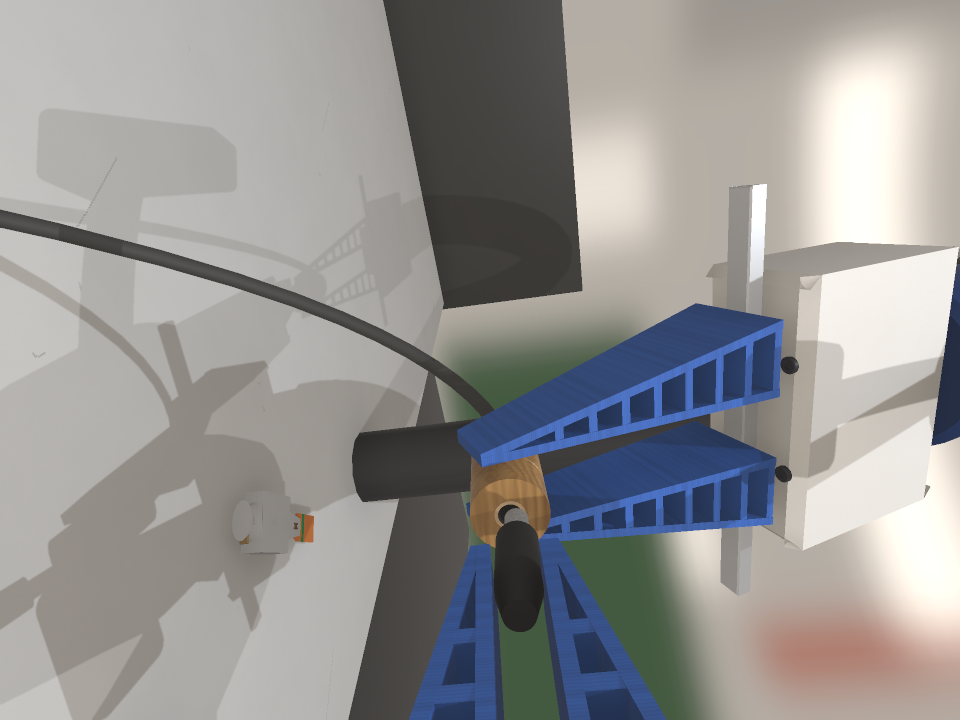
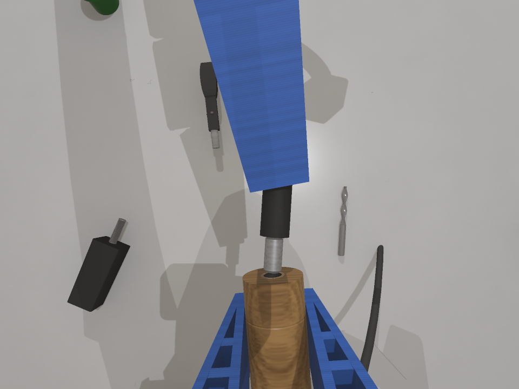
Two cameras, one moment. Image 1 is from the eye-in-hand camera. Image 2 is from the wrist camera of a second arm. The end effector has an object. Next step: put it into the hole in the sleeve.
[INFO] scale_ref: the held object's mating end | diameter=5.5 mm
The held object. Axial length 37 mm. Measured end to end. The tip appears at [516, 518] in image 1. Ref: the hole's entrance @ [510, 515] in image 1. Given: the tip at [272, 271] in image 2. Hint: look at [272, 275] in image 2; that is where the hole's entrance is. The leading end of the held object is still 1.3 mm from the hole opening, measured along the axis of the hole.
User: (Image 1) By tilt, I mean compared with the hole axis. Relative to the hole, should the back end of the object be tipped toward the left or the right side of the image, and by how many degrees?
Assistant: Toward the right side, 2 degrees
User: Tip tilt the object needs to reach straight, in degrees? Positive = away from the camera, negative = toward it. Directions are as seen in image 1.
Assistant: -8°
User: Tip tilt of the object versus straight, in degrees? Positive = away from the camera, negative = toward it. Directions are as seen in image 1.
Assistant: +8°
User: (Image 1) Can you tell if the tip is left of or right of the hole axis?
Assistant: Right
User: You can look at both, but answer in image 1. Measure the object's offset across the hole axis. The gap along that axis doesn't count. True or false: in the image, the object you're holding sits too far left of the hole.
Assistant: False
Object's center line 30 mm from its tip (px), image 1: [518, 592]
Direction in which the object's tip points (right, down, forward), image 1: [0.05, -0.16, 0.99]
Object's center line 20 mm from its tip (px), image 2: [276, 206]
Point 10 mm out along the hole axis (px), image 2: [270, 243]
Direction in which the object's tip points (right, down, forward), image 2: [-0.06, 1.00, -0.01]
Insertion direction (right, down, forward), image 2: [0.08, 1.00, 0.02]
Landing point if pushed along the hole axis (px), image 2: [272, 276]
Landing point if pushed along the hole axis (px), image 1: [515, 514]
